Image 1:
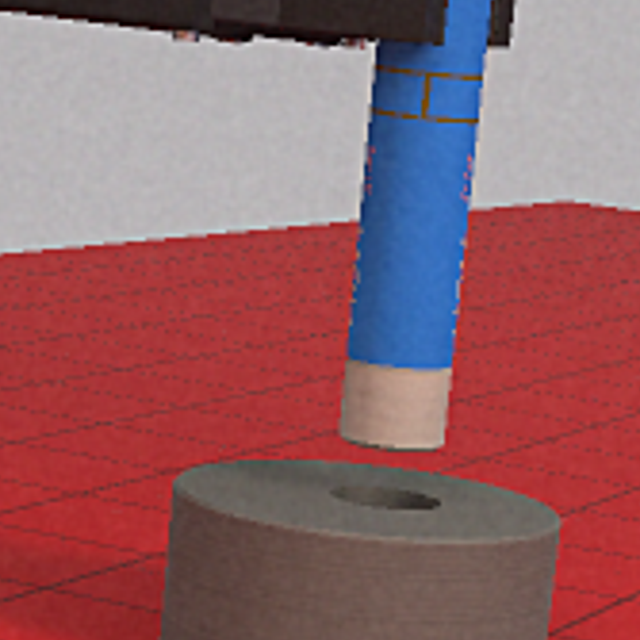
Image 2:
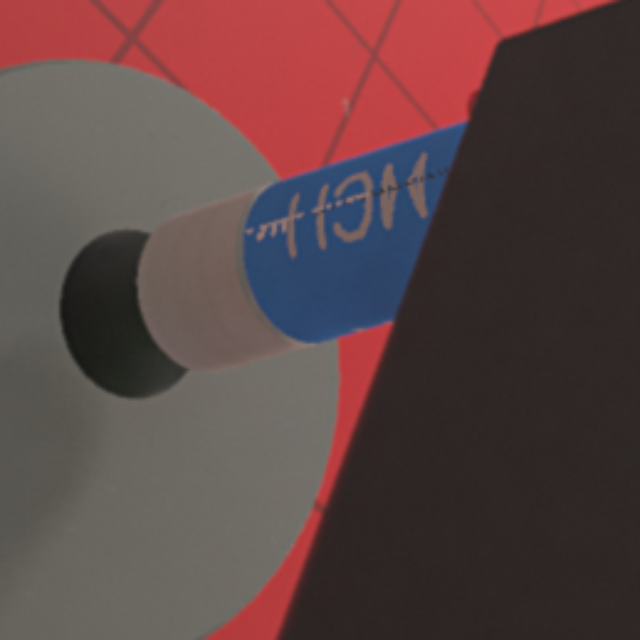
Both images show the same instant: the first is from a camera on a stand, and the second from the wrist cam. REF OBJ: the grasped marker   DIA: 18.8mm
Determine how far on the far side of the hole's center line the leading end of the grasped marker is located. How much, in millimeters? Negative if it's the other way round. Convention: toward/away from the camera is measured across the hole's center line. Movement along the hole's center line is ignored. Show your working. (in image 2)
Image 2: leading end at [198, 292], hole at [135, 312]
Image 1: leading end at [390, 443], hole at [386, 498]
Let g be the gap along the axis, d the offset away from image 2's camera, and s the offset downward in image 2
s ≈ -0.1 mm
In image 2 it looks 6.4 mm out along the axis: 0.71 g + 0.71 d = 6.4
In image 1 it looks 9.7 mm out along the axis: 0.98 g - 0.16 d - 0.08 s = 9.7
Solving: g = 9.8 mm, d = -0.8 mm
=> -0.8

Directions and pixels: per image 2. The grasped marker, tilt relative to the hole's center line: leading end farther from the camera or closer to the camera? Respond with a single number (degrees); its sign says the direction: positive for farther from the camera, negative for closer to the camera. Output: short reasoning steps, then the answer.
If it were straight, the grasped marker would be seen about 47° from end-on
It's seen about 47° from end-on
Its back end leans 47 - 47 = 0°
=> 0

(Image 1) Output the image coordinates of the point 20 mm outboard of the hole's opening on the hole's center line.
[397, 387]

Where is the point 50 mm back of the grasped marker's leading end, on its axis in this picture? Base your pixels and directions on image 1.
[419, 158]

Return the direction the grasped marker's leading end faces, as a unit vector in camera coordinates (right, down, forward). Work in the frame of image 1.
[-0.10, 0.95, 0.28]

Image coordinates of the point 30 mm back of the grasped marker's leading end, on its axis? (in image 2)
[420, 224]

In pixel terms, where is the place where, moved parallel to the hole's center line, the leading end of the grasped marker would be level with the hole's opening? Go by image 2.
[131, 313]

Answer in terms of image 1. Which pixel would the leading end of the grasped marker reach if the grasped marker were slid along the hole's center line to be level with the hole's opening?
[384, 497]
